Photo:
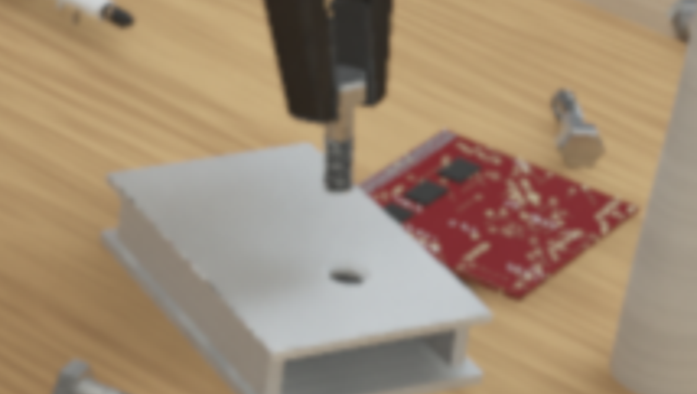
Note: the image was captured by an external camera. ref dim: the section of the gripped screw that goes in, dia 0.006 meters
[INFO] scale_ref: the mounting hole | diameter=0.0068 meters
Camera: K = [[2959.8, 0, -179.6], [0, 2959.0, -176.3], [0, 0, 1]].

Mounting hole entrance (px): (347, 272)
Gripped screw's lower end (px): (338, 187)
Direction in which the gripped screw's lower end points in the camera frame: [0.05, 0.93, 0.36]
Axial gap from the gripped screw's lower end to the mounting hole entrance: 19 mm
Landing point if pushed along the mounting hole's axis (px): (327, 271)
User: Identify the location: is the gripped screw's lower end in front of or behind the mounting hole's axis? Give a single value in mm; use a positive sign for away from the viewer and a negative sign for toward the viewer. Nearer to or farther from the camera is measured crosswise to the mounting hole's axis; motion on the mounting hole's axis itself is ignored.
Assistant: -1
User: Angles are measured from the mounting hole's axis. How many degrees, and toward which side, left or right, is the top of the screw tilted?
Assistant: 5.9 degrees, left
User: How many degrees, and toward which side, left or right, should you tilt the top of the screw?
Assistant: 5.9 degrees, right
